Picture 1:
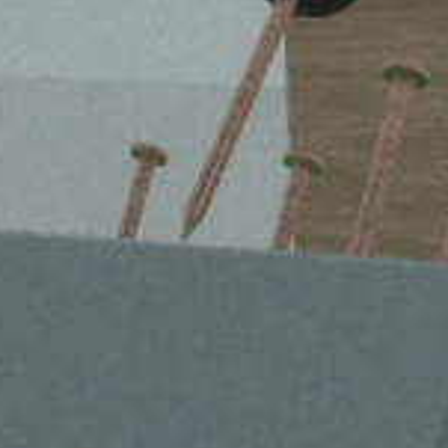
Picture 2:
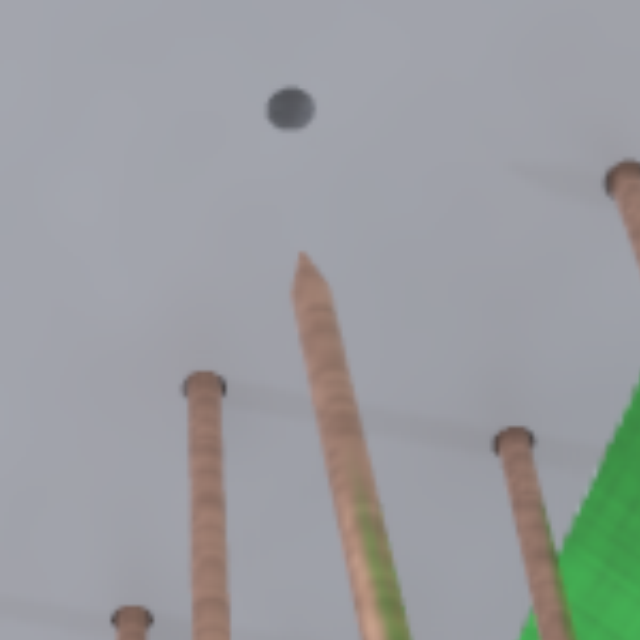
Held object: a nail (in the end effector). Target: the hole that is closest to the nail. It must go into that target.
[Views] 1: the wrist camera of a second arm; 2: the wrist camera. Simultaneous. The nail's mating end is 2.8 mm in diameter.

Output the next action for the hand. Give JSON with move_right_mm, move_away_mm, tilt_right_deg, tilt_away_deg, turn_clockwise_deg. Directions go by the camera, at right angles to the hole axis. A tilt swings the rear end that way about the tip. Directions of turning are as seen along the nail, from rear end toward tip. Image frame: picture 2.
{"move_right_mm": 0.3, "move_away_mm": -1.1, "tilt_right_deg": -4, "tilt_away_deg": -7, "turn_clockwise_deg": 0}
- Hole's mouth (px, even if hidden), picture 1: (140, 363)
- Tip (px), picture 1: (182, 241)
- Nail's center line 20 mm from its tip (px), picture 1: (237, 115)
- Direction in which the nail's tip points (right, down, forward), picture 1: [-0.36, 0.90, -0.24]
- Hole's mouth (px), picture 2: (290, 109)
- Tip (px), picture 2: (302, 253)
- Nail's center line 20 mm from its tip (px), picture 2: (347, 462)
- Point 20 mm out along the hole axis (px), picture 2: (306, 258)
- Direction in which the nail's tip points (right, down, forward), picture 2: [-0.15, -0.66, 0.73]
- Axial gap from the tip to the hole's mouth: 18 mm
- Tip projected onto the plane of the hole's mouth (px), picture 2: (288, 122)
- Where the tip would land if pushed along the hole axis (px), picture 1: (147, 364)

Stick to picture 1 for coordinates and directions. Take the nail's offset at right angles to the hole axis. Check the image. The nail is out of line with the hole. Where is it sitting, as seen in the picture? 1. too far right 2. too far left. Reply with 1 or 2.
1

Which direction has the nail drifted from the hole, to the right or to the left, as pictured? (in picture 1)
It has drifted to the right.
